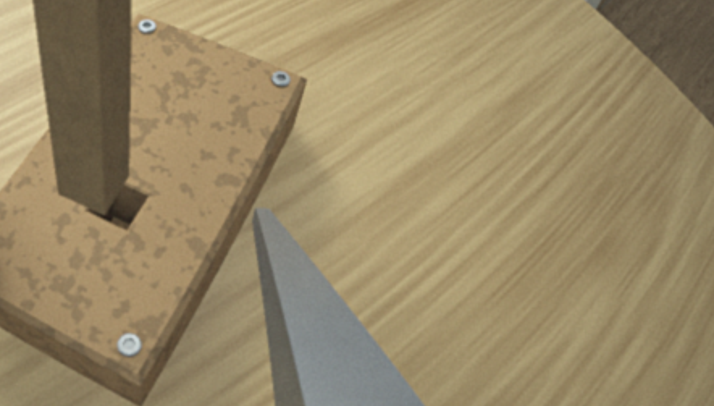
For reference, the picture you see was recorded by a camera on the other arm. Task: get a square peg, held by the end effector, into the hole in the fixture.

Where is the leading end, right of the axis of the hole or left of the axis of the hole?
Left

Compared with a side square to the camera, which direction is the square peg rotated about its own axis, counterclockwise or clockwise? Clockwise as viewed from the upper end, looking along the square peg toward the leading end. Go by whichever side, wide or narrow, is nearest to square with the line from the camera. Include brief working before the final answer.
Across its leading end, its midline runs from [71, 175] to [117, 195]
Square to the camera, that would run from [67, 186] to [120, 183]
So it's rolled about 32° clockwise
So: Clockwise

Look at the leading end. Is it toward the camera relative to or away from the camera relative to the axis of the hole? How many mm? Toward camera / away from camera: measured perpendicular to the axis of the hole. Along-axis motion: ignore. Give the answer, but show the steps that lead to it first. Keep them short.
Leading end at [94, 185], hole at [118, 202]
Gap along the axis ≈ 29.9 mm
Pushed straight in, it lands at [104, 264]
Its miss has a component of 59.8 px toward the camera
Scale that way ≈ 4.29 px/mm
Offset = 59.8 / 4.29 = 13.9 mm
So: 13.9 mm toward

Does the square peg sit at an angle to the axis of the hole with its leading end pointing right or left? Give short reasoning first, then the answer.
Leading end at [94, 185]
30 mm back along its center line: [86, 47]
If it were straight, that would be at [76, 56]
The difference has a component of 10.1 px right
At about 8.08 px/mm, that's 10.1 / 8.08 = 1.2 mm
Its upper end leans asin(1.2 / 30) = 2° that way, so its leading end points left
So: Left

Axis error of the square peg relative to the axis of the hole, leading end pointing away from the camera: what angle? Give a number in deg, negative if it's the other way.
-3

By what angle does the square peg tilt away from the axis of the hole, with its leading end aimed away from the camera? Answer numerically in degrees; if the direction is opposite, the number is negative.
-3

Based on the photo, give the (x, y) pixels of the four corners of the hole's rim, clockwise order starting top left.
[110, 176], [149, 194], [126, 229], [87, 210]

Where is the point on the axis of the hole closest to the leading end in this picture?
[111, 114]
